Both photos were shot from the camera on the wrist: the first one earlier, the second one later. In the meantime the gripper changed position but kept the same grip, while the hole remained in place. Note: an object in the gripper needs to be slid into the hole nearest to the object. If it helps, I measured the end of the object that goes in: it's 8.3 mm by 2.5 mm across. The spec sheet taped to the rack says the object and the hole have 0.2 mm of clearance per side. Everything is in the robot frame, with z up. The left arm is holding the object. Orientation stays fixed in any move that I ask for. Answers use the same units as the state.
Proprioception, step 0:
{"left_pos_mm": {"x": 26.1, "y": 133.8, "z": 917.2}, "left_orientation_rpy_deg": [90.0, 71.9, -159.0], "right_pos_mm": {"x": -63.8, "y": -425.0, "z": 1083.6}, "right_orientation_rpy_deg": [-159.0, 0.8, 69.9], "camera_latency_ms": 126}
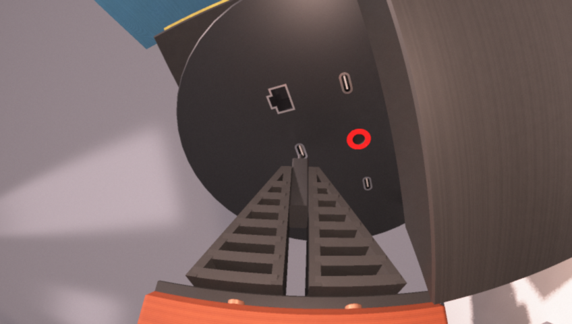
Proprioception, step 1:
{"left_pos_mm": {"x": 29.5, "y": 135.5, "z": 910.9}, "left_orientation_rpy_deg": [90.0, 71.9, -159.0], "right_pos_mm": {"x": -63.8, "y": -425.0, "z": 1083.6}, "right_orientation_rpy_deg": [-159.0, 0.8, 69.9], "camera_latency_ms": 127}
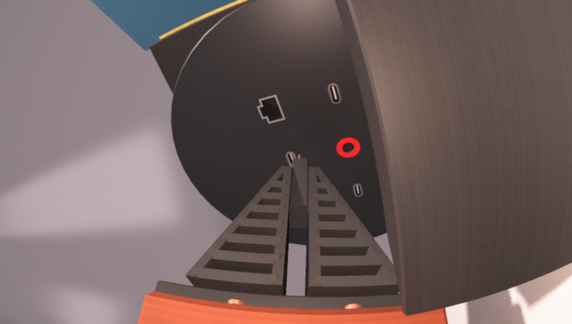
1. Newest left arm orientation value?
[90.0, 71.9, -159.0]
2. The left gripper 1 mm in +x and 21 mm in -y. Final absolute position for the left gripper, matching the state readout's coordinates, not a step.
{"x": 30.5, "y": 114.5, "z": 910.9}
